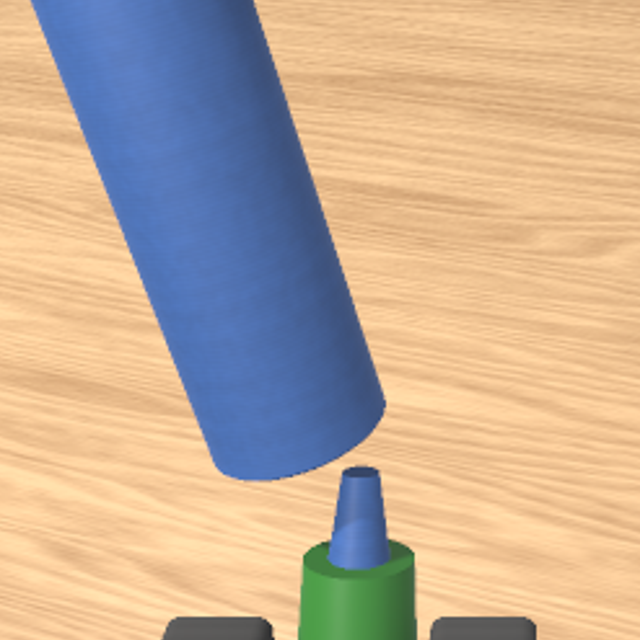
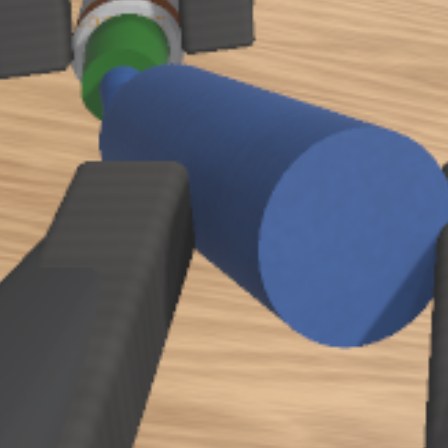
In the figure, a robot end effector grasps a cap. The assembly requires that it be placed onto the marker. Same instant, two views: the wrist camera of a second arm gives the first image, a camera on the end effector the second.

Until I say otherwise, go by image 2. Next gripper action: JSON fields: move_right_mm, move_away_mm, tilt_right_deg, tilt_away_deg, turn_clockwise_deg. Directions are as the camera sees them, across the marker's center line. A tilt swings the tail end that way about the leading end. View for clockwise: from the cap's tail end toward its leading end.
{"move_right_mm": -5.0, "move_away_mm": -0.8, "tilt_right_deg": -13, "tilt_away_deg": 17, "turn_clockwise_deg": 0}
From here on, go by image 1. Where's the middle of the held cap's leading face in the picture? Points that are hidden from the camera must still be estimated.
(301, 431)
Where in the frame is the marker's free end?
(360, 472)
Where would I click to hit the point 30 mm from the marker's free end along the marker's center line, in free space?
(368, 66)
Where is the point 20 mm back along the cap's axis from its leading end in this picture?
(213, 188)
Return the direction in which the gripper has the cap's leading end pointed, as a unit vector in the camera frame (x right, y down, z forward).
[0.24, 0.91, 0.34]
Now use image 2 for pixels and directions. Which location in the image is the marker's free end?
(118, 112)
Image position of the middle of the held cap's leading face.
(168, 132)
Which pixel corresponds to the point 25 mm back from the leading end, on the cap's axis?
(241, 171)
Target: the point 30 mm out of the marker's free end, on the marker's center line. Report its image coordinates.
(94, 272)
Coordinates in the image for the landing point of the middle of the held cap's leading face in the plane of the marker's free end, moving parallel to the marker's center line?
(168, 121)
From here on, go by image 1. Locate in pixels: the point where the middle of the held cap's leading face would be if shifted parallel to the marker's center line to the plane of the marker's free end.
(300, 463)
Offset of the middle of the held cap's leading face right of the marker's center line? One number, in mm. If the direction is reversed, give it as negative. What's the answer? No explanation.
-4.4
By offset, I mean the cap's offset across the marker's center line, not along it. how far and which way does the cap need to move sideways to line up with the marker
4.4 mm right
